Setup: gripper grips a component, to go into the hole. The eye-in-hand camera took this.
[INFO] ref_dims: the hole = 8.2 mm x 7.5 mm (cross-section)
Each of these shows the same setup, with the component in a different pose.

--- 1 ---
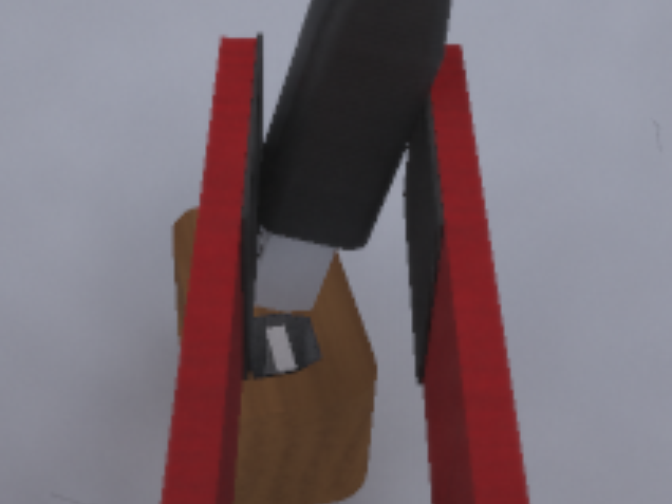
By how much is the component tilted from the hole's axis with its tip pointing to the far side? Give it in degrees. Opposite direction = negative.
-4
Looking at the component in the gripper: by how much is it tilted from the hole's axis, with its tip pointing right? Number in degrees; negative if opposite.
-14
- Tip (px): (279, 286)
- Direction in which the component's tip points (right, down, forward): [-0.28, 0.80, 0.54]

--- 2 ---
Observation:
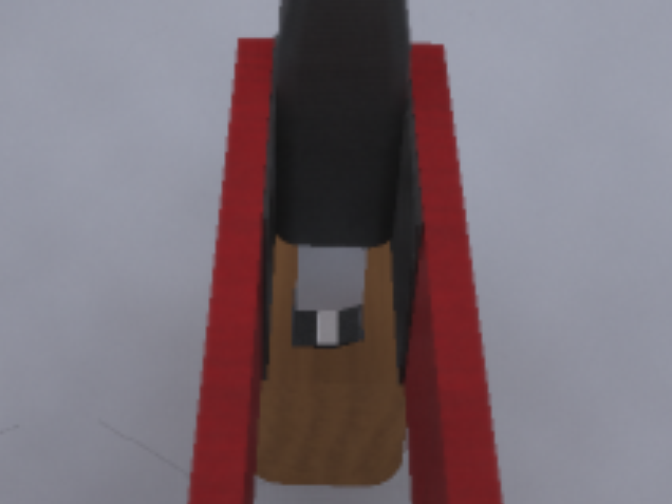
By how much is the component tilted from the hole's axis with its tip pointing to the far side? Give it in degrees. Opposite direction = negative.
0
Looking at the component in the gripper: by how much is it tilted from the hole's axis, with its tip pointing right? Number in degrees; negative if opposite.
0
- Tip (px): (329, 285)
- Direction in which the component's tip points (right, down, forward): [-0.03, 0.79, 0.62]

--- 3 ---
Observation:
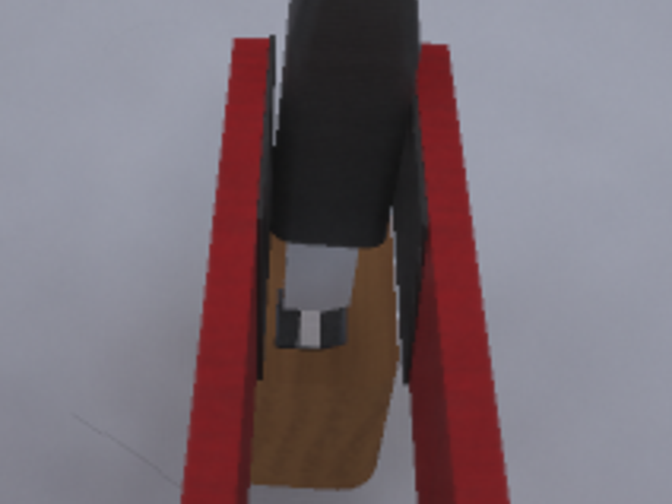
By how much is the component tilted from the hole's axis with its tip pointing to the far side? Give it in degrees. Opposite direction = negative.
0
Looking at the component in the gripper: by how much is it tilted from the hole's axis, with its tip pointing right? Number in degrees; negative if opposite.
0
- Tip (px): (316, 286)
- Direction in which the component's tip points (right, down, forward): [-0.09, 0.79, 0.61]

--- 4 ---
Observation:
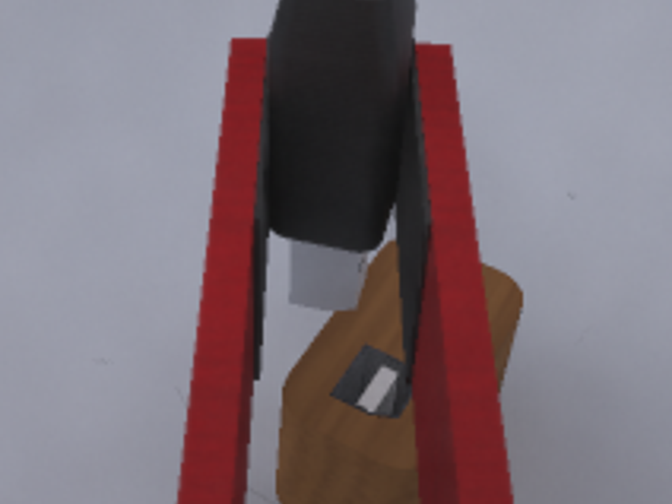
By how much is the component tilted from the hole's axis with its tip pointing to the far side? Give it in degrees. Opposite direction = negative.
-1
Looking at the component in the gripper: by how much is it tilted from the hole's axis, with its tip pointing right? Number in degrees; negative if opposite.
+2
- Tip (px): (329, 285)
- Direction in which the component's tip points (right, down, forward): [-0.03, 0.79, 0.62]

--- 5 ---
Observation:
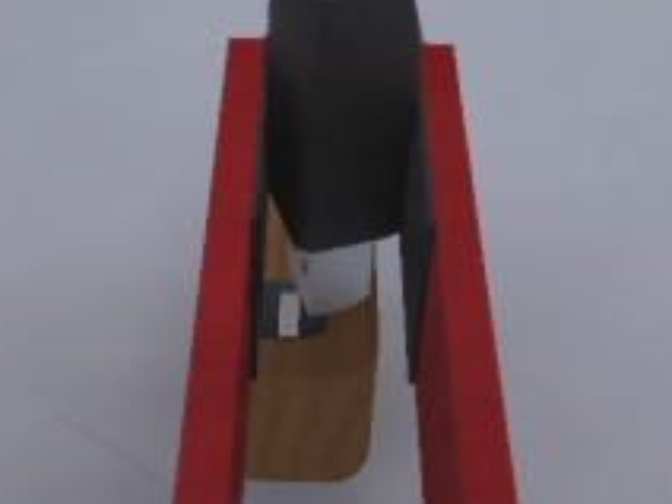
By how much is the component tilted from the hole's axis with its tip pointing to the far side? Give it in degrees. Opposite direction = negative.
0
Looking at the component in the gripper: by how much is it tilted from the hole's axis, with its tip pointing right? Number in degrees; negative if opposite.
0
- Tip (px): (329, 285)
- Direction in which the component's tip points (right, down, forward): [-0.03, 0.79, 0.62]

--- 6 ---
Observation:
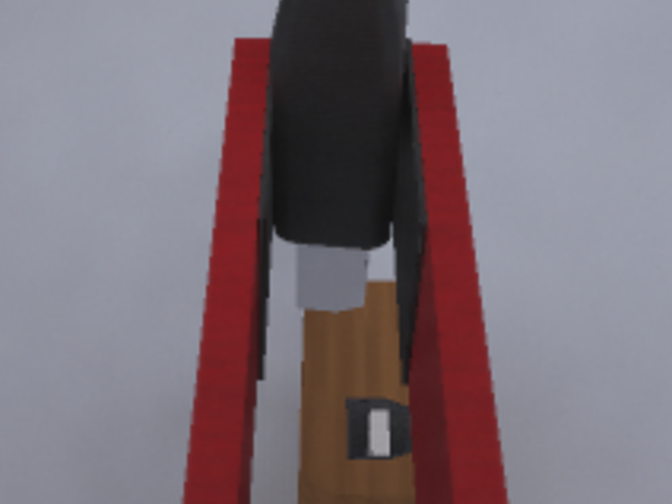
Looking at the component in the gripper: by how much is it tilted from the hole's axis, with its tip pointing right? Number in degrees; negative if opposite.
+1
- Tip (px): (333, 286)
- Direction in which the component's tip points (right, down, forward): [0.00, 0.79, 0.61]

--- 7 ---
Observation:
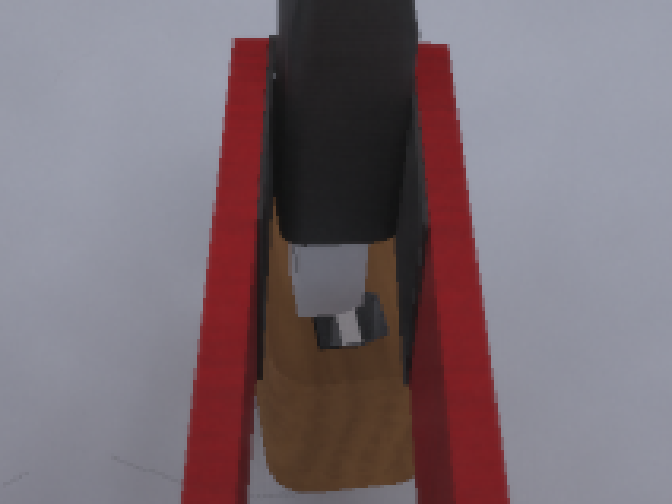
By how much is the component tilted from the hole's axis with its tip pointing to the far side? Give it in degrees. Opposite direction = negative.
-2
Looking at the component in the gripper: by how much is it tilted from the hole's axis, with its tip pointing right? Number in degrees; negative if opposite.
0
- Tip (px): (326, 291)
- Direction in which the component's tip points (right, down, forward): [-0.05, 0.82, 0.56]

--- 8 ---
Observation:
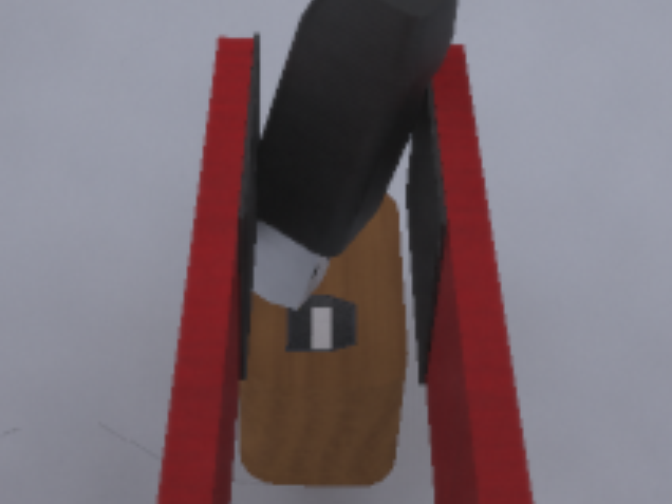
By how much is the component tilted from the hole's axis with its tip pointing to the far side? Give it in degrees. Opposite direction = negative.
0
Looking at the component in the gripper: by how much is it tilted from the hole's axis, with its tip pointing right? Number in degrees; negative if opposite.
-14
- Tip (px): (281, 279)
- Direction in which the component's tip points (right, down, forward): [-0.27, 0.75, 0.61]
